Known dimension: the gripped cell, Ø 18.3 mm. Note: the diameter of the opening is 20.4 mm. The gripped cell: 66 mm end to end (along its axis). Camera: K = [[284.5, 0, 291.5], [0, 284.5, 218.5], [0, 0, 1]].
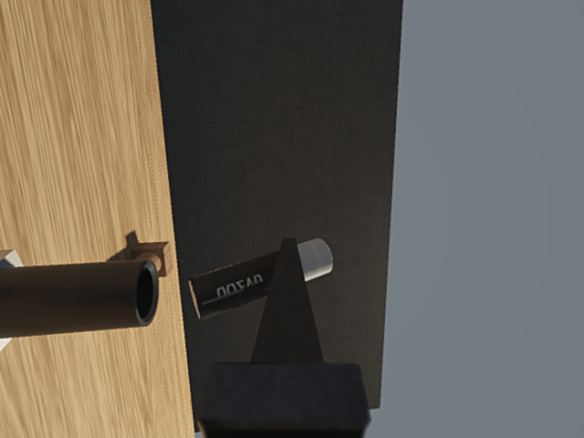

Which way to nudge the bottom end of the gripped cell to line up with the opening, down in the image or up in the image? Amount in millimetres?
up, 4.3 mm
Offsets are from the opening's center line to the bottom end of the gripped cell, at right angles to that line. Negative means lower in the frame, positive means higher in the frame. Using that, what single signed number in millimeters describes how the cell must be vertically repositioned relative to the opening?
+4.3 mm
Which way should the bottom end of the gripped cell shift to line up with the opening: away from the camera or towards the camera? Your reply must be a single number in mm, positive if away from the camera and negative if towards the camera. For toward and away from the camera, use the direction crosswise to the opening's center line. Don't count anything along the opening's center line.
-2.1
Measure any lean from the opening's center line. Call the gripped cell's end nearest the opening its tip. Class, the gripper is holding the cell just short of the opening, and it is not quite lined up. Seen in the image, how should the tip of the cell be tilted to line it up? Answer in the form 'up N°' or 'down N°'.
up 15.2°
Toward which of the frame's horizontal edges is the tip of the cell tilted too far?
Toward the bottom edge
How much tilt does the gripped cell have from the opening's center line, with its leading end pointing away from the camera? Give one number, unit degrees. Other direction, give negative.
-15.2
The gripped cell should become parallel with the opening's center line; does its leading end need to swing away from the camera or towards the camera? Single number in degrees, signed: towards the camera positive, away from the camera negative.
-15.2
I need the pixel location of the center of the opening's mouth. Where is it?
(148, 292)
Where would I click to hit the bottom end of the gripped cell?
(194, 299)
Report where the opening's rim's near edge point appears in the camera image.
(138, 292)
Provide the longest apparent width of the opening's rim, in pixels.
51 px
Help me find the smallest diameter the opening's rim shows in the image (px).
19 px
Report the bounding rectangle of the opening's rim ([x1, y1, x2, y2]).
[138, 266, 157, 318]
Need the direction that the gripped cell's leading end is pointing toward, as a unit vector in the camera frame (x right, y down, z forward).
[-0.88, 0.23, -0.42]
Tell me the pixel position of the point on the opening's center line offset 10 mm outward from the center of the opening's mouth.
(173, 290)
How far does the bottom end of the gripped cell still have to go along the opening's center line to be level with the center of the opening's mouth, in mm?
17.7 mm
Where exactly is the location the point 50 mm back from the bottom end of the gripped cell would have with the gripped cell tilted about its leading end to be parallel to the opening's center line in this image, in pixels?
(311, 290)
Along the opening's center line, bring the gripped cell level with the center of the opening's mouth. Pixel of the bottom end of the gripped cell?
(149, 302)
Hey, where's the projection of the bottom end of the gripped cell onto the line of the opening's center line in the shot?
(193, 288)
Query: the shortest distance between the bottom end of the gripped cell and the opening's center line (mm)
4.8 mm
